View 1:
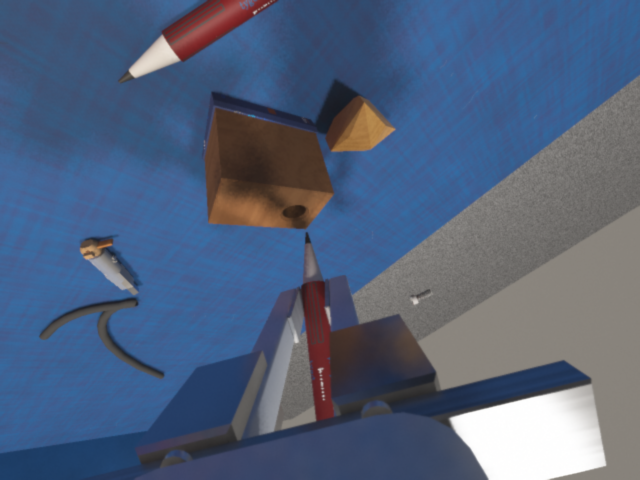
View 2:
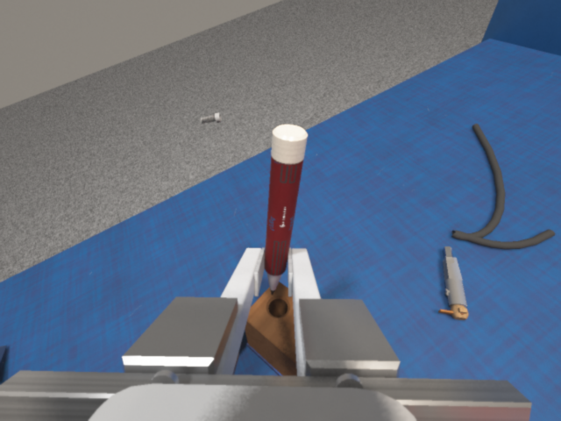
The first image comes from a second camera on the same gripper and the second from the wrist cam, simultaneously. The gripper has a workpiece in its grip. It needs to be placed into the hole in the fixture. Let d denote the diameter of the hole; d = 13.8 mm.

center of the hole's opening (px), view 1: (294, 213)
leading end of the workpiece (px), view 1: (306, 232)
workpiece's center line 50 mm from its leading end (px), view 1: (318, 323)
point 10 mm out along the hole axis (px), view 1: (298, 228)
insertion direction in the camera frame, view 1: [-0.22, -0.87, 0.44]
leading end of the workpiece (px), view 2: (272, 294)
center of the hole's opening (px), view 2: (278, 306)
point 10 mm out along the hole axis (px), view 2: (277, 299)
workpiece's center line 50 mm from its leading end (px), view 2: (277, 244)
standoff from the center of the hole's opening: 12.8 mm
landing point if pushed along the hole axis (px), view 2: (272, 303)
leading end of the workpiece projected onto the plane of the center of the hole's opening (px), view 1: (302, 213)
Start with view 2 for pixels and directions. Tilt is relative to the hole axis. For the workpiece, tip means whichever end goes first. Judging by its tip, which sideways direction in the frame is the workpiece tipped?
Left
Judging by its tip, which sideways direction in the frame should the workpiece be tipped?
Right
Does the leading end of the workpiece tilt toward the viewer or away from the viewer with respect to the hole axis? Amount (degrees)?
toward, 1°
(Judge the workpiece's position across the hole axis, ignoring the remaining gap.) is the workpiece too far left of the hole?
yes
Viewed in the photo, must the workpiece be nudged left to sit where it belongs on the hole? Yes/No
No
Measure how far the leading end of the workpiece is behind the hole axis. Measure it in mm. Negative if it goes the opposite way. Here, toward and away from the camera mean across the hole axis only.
+2.5
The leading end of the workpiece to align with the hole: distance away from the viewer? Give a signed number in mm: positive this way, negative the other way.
-2.5
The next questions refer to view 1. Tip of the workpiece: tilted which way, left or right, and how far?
5° to the right
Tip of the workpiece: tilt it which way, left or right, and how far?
5° to the left
